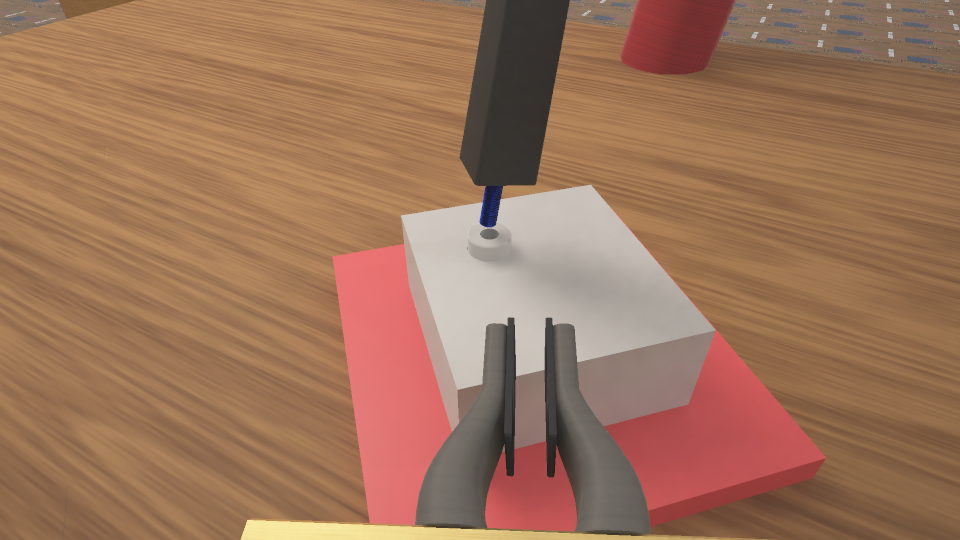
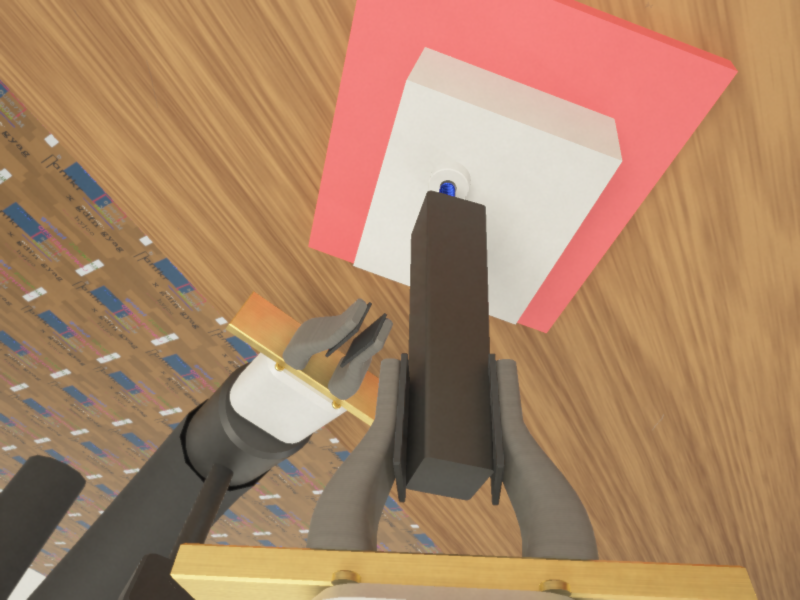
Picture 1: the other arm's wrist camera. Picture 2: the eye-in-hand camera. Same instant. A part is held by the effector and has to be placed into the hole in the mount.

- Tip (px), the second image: (447, 189)
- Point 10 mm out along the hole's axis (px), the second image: (444, 202)
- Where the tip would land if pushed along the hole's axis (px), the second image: (448, 184)
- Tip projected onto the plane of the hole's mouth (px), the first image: (487, 231)
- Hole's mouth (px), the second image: (448, 187)
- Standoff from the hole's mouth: 3.6 mm
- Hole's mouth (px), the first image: (489, 233)
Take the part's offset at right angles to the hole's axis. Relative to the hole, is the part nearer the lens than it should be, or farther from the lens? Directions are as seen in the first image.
Farther
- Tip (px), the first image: (487, 223)
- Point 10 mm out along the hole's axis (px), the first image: (489, 209)
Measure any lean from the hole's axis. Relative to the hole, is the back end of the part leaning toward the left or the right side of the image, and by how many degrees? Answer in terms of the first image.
Toward the right side, 8 degrees
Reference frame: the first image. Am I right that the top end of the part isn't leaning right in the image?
No
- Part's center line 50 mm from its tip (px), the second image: (447, 281)
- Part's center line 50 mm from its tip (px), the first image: (513, 76)
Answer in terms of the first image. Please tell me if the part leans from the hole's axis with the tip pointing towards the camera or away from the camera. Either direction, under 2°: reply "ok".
Towards
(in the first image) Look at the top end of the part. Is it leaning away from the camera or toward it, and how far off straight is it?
Away from the camera, 3 degrees
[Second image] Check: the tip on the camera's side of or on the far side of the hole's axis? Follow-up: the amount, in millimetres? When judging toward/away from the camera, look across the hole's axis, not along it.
Camera's side, 1.4 mm
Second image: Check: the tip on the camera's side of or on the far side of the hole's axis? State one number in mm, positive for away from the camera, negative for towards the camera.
-1.4
